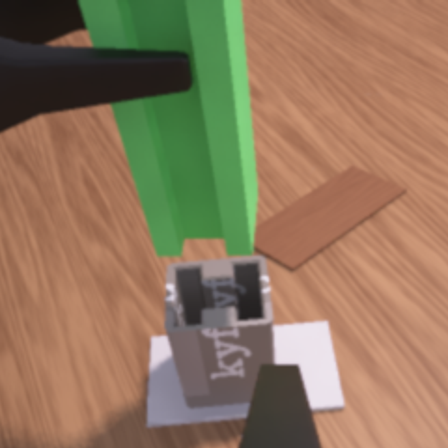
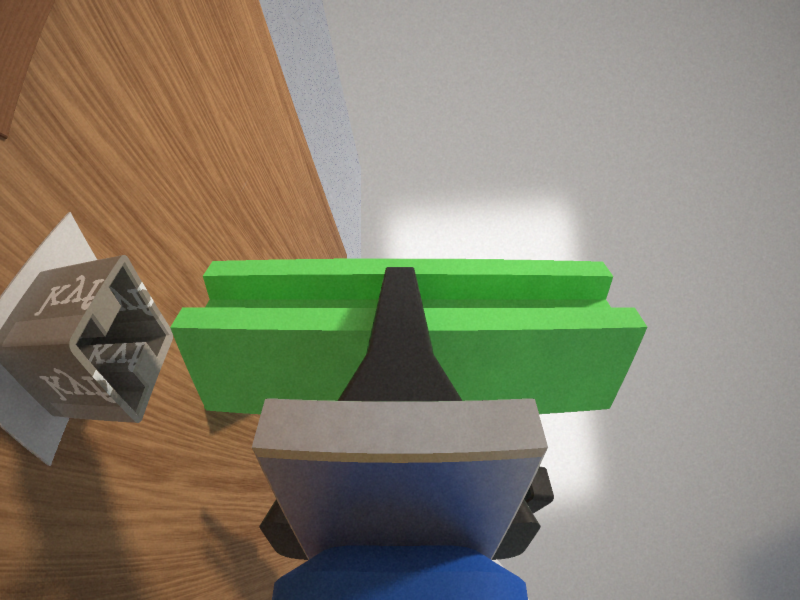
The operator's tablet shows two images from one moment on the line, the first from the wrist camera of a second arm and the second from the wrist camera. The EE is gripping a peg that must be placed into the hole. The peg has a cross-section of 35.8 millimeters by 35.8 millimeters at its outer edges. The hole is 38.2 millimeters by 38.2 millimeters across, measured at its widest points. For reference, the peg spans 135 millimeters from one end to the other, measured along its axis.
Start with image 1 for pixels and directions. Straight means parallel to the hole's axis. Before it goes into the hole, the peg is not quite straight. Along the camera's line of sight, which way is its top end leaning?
Toward the camera

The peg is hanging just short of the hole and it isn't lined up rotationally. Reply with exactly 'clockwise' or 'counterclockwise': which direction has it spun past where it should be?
clockwise

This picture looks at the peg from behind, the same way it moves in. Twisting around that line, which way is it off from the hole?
Clockwise.

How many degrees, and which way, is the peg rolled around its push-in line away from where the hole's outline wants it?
8° clockwise.

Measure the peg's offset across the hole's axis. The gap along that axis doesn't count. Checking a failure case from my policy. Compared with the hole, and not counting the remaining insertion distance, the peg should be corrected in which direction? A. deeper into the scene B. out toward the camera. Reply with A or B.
A

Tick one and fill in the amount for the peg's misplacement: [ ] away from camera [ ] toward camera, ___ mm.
Toward camera, 1.5 mm

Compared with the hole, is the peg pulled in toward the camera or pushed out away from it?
Pulled in

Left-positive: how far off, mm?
-1.0 mm

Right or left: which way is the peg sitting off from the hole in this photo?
right
